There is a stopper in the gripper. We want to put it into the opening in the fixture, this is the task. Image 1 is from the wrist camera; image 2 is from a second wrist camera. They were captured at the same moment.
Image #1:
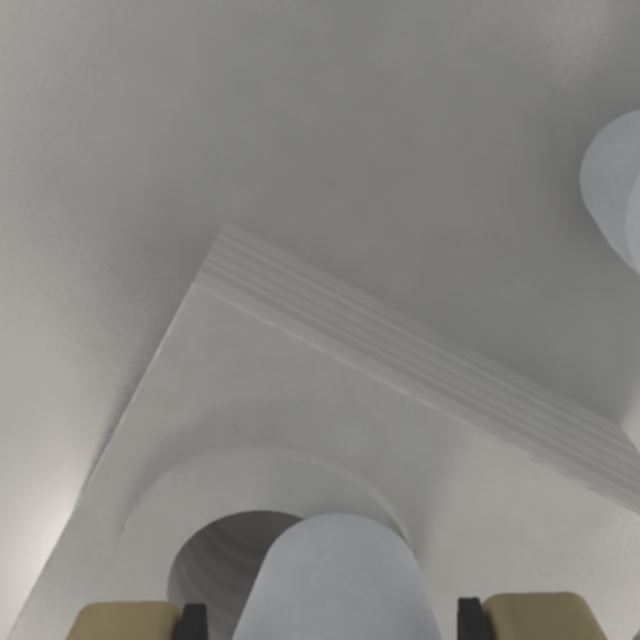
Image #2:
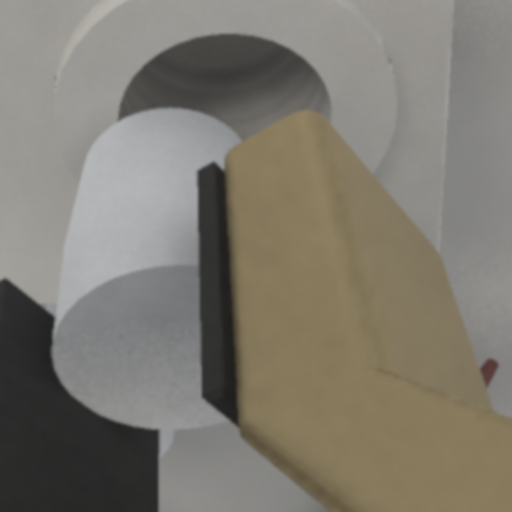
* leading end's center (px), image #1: (340, 583)
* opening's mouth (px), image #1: (263, 595)
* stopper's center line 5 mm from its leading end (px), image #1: (339, 617)
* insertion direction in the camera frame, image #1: [0.02, -0.26, 0.97]
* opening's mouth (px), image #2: (224, 123)
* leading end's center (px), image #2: (167, 175)
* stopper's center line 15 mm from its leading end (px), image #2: (173, 285)
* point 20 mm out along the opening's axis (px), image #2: (235, 277)
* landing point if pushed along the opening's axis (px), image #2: (167, 173)
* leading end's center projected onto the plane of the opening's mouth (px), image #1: (340, 580)
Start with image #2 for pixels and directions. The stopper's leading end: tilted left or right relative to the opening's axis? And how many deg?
left, 2 degrees
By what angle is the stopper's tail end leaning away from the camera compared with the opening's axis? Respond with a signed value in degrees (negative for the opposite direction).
-1
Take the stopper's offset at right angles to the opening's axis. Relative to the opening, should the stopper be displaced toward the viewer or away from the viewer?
Toward the viewer
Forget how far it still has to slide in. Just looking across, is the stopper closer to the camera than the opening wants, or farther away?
farther away
